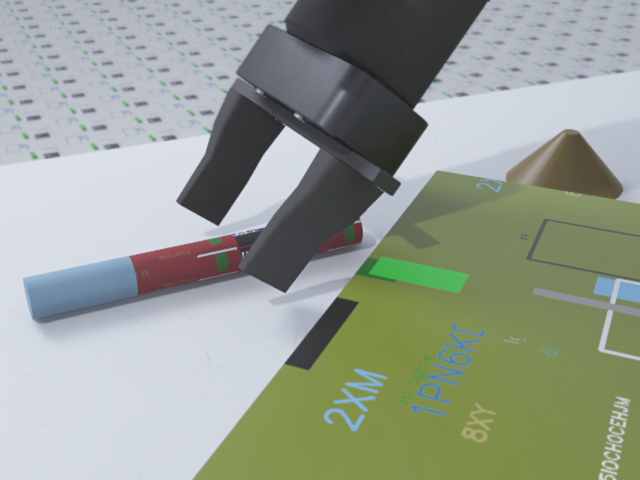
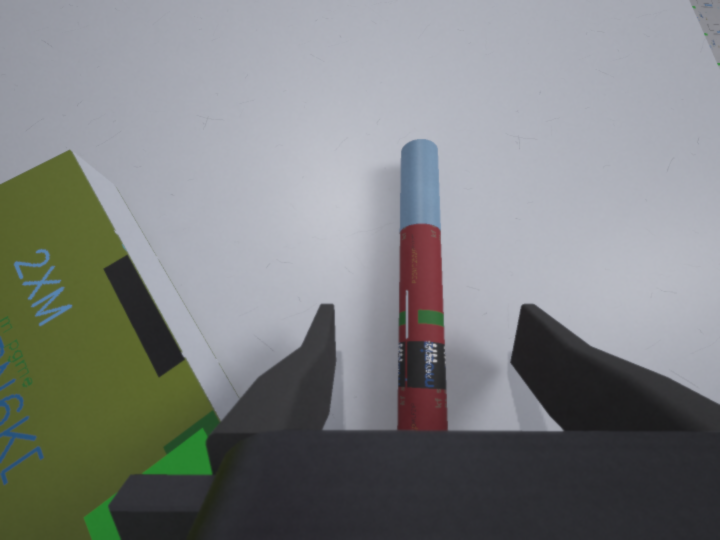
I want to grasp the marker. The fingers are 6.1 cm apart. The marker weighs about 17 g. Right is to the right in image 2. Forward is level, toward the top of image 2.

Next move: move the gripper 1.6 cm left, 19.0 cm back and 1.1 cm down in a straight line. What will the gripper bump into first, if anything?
The book
